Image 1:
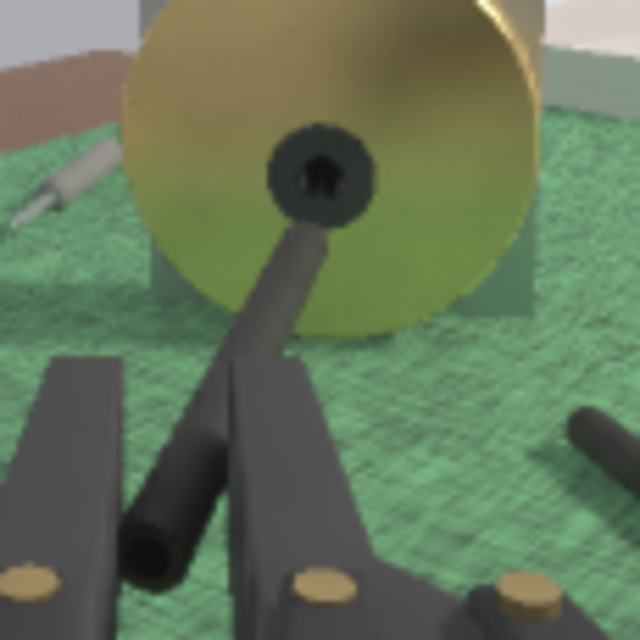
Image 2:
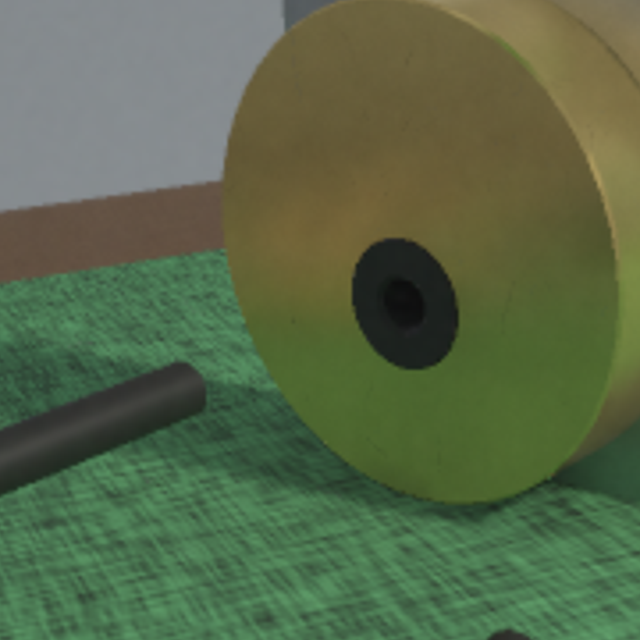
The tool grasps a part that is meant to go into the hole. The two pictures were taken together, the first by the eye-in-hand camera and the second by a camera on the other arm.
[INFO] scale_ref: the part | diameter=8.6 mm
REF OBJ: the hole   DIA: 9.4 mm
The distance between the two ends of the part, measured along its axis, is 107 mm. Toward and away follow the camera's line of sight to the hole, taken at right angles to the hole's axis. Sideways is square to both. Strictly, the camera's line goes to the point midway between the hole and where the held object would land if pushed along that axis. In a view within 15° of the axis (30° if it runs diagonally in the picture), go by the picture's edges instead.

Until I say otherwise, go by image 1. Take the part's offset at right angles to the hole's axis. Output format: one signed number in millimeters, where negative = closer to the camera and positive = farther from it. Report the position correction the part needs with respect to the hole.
4.8
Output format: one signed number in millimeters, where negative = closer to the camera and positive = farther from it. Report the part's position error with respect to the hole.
-4.8
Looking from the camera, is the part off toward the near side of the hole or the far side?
Near side
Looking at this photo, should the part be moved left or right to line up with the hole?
It should be moved left.
